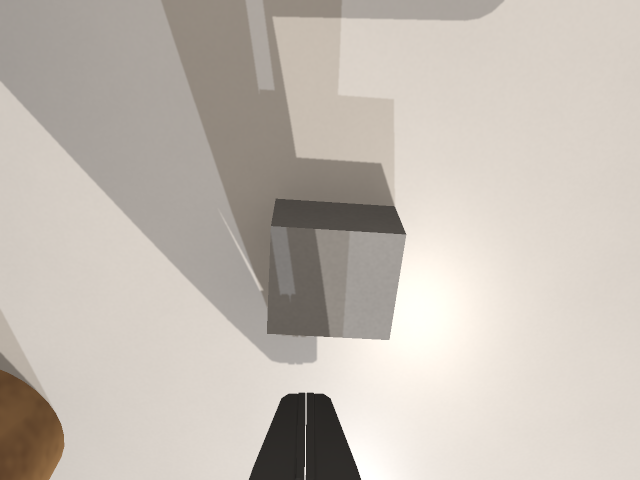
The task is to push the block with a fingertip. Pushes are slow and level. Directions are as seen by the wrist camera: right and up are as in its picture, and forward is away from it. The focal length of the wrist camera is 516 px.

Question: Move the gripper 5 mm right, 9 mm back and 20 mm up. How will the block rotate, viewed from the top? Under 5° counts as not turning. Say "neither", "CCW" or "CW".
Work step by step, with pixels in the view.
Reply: The push goes from (306, 402) to (328, 311).
In the view, it goes mostly up.
The center of mass is at (332, 268). Projected to the push's height, it's at (332, 274).
The push's line passes through the center of mass.
Pushing up, through the center of mass, slides it with almost no turn.
Answer: neither

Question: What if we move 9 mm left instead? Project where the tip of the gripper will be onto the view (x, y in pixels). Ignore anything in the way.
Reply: (261, 402)

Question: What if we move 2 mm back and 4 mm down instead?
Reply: (305, 426)
